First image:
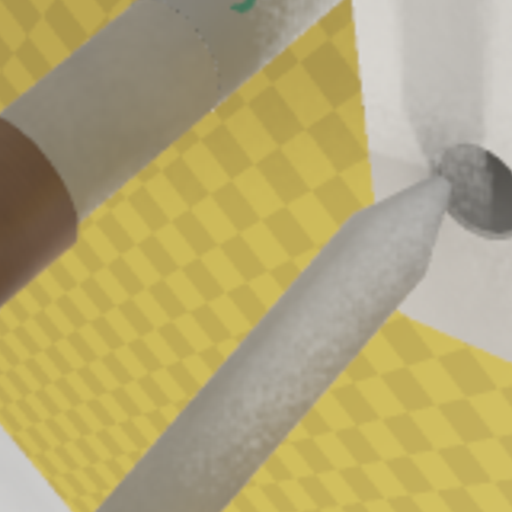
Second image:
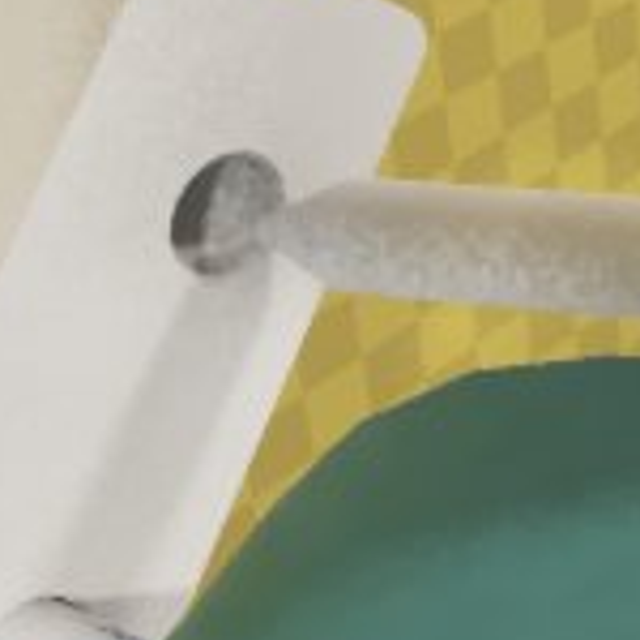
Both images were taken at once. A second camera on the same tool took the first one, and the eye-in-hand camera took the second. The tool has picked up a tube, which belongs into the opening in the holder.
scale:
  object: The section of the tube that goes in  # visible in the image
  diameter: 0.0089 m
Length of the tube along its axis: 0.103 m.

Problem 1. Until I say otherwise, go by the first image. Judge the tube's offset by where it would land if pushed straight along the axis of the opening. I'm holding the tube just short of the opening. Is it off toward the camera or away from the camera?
It's off away from the camera.
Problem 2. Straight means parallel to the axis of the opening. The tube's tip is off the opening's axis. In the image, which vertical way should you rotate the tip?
Down
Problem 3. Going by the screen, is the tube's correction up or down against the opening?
The correction is down on the screen.
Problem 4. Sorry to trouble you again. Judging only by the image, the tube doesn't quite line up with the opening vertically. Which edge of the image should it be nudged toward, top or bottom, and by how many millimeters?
Bottom, 2.9 mm
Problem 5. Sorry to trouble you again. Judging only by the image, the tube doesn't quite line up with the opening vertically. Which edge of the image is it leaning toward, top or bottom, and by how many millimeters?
Top, 2.9 mm
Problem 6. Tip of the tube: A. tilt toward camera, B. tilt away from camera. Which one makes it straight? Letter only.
B
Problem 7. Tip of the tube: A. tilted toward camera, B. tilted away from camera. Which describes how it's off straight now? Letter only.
A
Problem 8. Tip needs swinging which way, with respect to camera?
Away from the camera.
